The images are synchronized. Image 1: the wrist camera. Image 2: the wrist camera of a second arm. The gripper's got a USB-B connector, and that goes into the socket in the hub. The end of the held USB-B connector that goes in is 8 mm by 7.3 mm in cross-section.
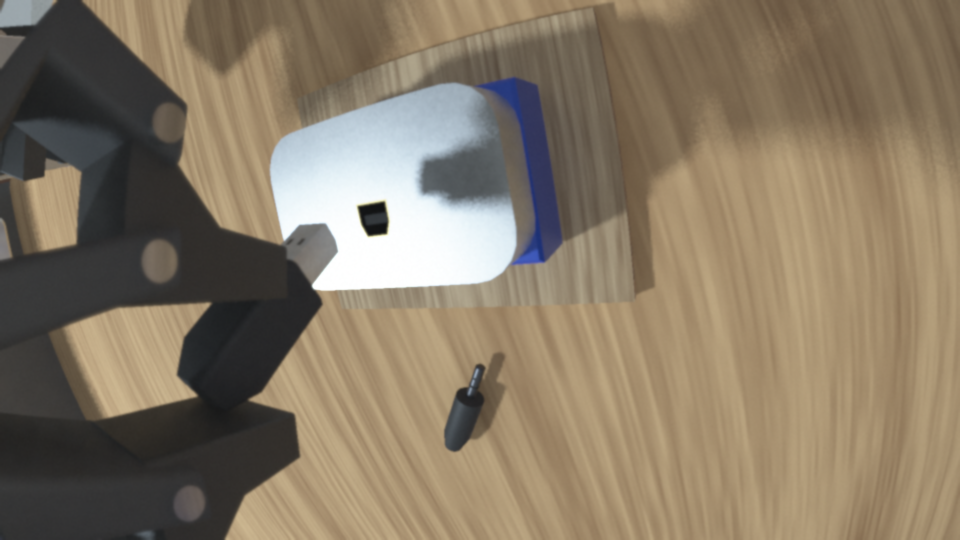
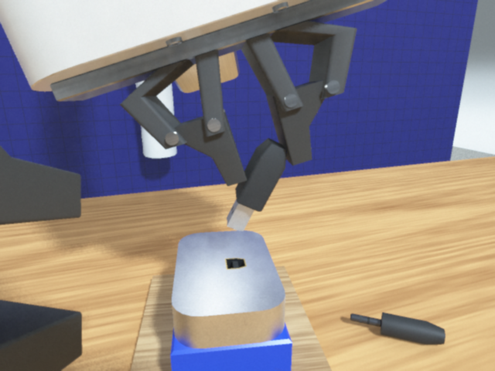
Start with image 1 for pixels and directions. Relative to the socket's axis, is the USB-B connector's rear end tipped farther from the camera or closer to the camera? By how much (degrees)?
9° farther
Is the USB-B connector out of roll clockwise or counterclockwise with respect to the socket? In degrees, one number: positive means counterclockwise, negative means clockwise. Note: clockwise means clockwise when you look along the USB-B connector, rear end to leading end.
-3
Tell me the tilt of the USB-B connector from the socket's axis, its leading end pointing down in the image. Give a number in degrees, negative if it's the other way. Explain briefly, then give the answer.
Leading end at (321, 237)
30 mm back along its center line: (226, 356)
If it were straight, that would be at (192, 285)
The difference has a component of 81.3 px down in the image
At about 6.43 px/mm, that's 81.3 / 6.43 = 12.6 mm
Its rear end leans asin(12.6 / 30) = 25° that way, so its leading end points up in the image
=> -25
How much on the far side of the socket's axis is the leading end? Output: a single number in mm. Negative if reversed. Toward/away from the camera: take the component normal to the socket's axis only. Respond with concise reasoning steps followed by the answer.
Image 1: leading end at (321, 237), socket at (374, 219)
Image 2: leading end at (234, 225), socket at (235, 263)
Let g be the gap along the axis, d the offset away from image 1's camera, and s the offset downward in image 1
s ≈ -0.2 mm
In image 1 it looks 10.9 mm out along the axis: 0.62 g + 0.78 d = 10.9
In image 2 it looks 15.3 mm out along the axis: 0.87 g - 0.48 d + 0.11 s = 15.3
Solving: g = 17.6 mm, d = 0.0 mm
=> 0.0
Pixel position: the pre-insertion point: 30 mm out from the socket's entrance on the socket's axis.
(275, 254)
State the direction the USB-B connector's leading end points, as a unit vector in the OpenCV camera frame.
[0.34, -0.68, 0.65]
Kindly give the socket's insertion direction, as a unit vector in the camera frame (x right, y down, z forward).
[0.38, -0.28, 0.88]
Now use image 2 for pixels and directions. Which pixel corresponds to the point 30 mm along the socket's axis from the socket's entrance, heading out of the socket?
(234, 196)
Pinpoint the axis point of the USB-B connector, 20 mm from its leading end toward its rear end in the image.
(256, 183)
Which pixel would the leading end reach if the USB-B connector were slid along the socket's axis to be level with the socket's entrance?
(235, 263)
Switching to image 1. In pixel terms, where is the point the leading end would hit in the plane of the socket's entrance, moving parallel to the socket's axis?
(374, 218)
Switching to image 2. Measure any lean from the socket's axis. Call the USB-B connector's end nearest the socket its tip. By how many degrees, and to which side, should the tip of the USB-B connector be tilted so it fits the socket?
26° to the right
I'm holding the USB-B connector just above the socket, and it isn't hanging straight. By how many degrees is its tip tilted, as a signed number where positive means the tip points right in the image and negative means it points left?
-26°
